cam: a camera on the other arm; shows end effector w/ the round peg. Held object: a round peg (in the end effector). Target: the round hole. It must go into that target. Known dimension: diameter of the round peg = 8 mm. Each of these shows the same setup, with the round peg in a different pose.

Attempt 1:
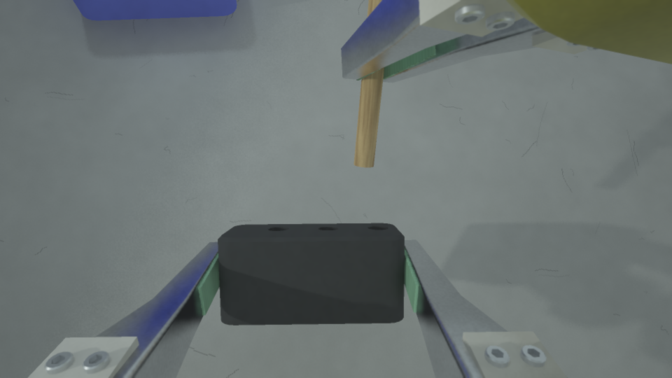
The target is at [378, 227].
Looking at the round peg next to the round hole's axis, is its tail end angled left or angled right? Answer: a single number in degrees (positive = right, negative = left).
6

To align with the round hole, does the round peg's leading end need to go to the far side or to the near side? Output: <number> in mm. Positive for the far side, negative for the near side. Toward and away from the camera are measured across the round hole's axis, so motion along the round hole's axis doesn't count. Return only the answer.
1

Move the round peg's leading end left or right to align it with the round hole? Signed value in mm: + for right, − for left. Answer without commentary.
6
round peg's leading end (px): [363, 165]

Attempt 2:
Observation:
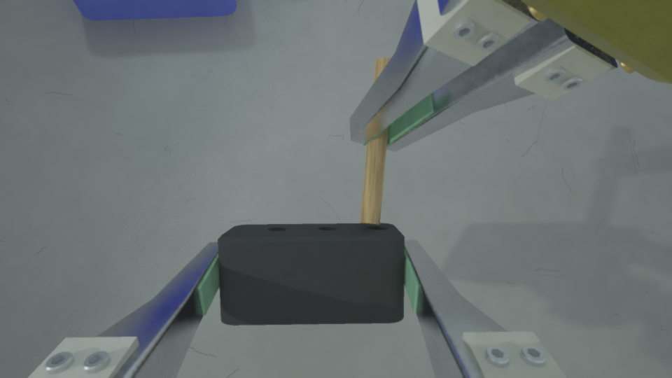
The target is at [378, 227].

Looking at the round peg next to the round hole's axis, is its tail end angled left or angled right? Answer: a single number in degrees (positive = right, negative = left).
5

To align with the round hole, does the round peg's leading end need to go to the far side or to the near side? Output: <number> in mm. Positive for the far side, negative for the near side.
2

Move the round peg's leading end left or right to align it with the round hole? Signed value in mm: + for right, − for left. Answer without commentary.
3
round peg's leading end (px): [369, 223]

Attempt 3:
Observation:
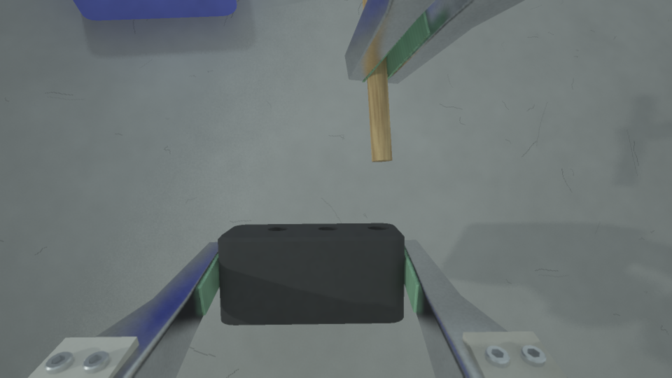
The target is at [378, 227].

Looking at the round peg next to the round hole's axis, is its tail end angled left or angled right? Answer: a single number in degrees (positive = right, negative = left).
-4

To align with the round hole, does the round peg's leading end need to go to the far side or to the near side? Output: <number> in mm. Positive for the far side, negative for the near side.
2

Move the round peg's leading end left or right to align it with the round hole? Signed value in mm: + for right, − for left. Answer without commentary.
-1
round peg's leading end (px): [382, 161]

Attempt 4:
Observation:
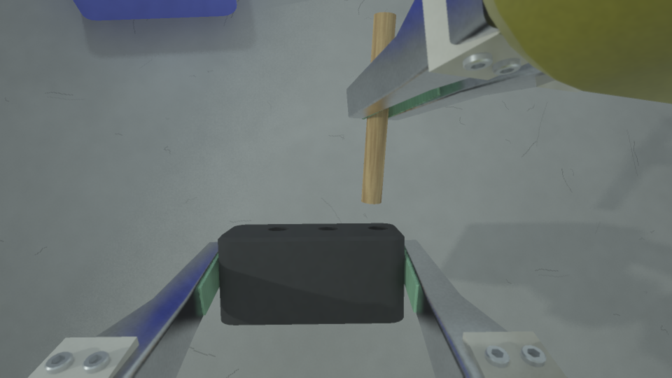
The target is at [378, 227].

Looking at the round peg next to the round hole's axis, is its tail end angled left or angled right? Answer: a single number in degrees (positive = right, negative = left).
4

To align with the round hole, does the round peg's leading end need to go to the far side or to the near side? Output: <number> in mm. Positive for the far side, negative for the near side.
2

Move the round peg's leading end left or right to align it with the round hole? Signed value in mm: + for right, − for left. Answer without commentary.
3
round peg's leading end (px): [371, 201]

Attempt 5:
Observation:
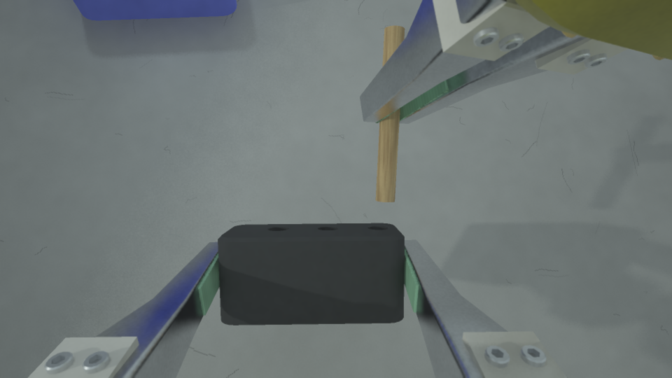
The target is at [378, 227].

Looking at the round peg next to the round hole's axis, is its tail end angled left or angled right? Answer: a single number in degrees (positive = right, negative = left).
3

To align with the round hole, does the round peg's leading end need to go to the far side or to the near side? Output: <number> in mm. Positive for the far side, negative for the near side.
-5

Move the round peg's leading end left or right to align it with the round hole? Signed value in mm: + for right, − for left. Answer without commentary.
-3
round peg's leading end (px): [385, 200]

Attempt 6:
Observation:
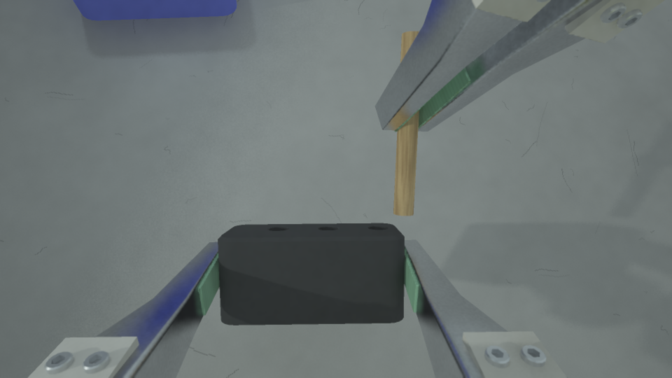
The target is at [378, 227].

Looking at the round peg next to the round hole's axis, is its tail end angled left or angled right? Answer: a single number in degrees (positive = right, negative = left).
2

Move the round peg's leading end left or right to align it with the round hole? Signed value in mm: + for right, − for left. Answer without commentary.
-10
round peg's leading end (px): [403, 213]

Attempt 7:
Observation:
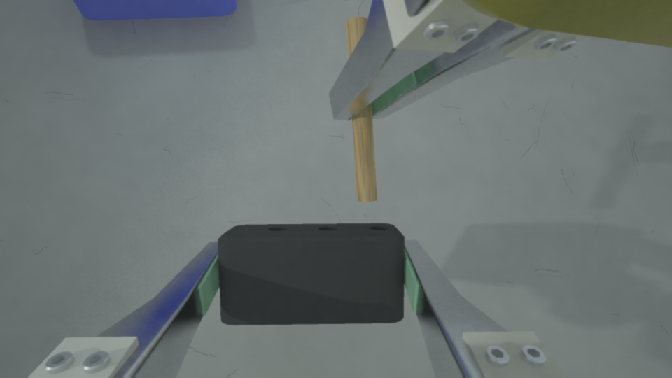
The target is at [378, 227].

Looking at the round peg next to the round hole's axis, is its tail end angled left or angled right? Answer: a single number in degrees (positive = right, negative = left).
-3

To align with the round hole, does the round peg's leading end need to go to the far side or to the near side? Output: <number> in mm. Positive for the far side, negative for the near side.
1

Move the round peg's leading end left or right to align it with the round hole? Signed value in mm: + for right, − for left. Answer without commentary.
4
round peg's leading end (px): [367, 200]

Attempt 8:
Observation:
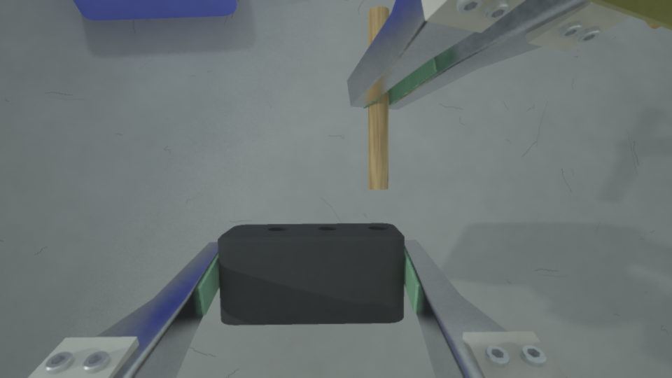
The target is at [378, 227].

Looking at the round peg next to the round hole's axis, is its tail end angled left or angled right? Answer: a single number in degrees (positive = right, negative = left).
0

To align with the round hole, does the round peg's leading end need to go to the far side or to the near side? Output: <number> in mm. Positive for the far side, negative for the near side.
0

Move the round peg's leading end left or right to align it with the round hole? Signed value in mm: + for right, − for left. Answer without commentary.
0
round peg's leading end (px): [378, 188]
